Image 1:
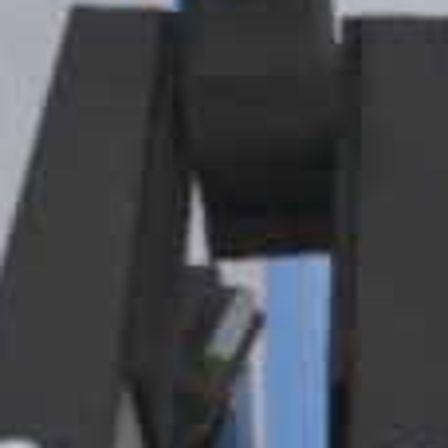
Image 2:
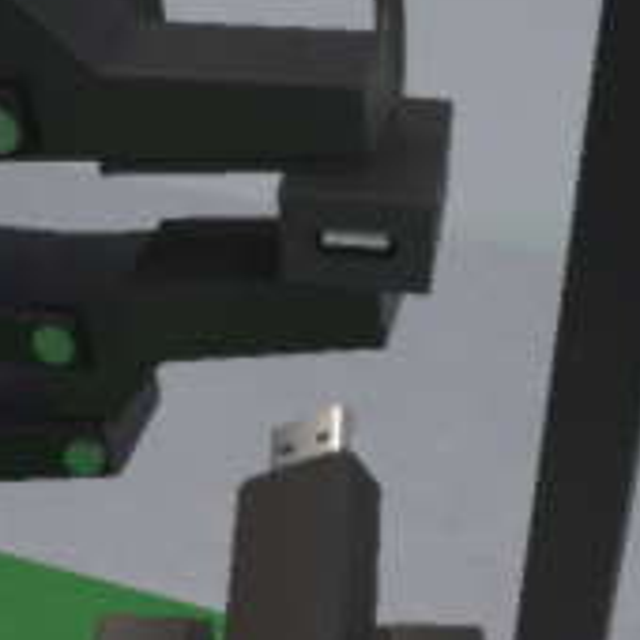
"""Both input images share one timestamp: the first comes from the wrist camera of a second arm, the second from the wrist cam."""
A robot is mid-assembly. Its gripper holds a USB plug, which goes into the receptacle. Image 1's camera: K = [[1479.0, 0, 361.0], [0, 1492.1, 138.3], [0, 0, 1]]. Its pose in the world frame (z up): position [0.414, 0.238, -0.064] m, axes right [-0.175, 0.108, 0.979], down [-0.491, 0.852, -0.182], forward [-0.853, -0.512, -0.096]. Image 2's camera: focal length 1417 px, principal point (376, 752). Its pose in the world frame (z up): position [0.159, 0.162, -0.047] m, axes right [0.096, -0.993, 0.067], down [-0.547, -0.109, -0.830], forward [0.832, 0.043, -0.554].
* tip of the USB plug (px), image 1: (235, 320)
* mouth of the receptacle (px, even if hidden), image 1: (266, 174)
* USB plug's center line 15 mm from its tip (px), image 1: (201, 368)
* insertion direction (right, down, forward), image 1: [0.03, -0.52, -0.86]
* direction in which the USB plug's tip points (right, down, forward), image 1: [0.32, -0.44, -0.84]
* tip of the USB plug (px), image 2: (313, 423)
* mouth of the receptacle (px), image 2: (354, 244)
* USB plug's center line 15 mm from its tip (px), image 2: (305, 558)
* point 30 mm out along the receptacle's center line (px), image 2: (314, 398)
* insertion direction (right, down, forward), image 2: [0.11, -0.70, 0.70]
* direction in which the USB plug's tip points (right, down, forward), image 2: [0.03, -0.88, 0.47]
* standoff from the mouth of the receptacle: 28 mm
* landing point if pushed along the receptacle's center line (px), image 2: (350, 280)
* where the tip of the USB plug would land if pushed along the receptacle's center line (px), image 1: (219, 181)
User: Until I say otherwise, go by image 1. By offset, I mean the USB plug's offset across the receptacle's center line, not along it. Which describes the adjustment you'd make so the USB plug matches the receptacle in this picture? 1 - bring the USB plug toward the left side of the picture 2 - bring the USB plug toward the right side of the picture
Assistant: 2
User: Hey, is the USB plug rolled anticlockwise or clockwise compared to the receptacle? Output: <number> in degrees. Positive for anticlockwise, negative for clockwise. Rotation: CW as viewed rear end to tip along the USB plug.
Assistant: 28
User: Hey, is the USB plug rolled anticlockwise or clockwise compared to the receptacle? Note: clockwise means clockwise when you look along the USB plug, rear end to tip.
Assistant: anticlockwise
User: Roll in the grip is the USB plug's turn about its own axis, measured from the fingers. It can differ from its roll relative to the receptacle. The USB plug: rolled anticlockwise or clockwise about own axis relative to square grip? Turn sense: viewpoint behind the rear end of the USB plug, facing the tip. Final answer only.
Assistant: anticlockwise
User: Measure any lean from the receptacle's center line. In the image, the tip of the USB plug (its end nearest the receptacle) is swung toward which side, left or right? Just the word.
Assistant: right
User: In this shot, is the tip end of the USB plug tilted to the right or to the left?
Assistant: It's tilted to the right.
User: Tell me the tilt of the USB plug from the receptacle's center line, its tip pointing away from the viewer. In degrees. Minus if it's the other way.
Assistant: -5
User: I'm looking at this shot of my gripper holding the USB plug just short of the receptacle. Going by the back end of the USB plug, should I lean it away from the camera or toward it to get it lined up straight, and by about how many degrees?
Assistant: Toward the camera, 5°
